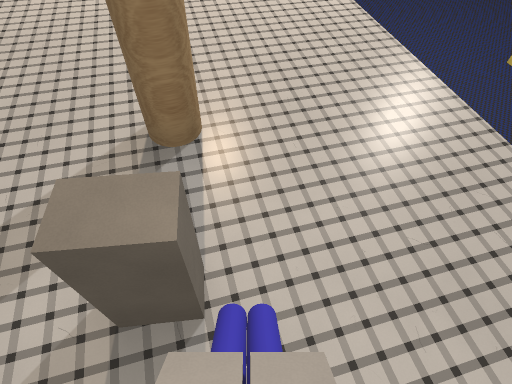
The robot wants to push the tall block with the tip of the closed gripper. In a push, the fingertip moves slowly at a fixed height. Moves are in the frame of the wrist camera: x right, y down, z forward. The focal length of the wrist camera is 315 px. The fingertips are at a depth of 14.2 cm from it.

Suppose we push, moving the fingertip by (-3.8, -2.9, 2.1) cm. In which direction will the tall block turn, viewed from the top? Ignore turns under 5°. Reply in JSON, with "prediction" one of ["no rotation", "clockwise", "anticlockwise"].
{"prediction": "anticlockwise"}

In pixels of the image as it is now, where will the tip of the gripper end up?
(173, 253)
